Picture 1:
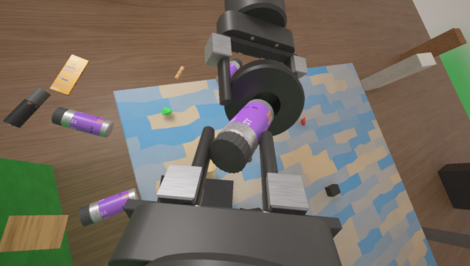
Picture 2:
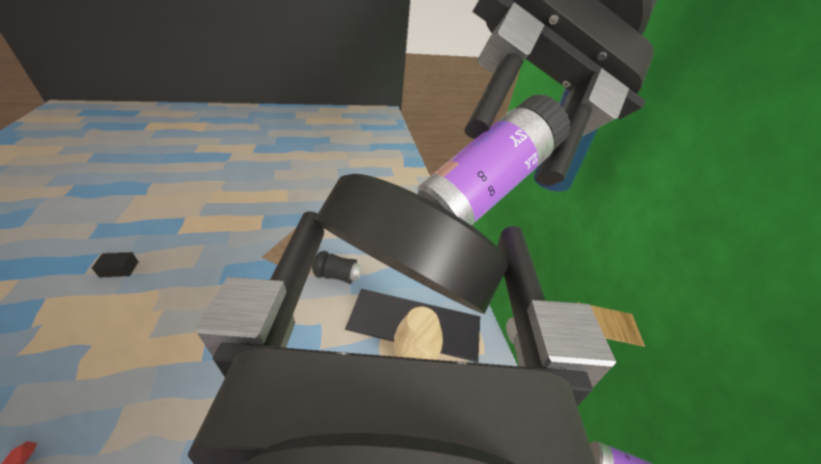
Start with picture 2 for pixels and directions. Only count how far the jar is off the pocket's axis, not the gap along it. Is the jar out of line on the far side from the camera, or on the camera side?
On the far side from the camera, 5 mm.
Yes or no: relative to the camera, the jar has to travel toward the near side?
Yes
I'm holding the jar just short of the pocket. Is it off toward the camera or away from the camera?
It's off away from the camera.
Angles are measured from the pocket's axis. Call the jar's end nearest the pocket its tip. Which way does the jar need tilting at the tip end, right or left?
Right
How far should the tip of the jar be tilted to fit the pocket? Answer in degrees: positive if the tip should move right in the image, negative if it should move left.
+20°
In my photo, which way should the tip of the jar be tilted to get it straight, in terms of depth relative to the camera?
Away from the camera
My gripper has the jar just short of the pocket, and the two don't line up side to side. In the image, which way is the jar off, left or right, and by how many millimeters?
Right, 6 mm
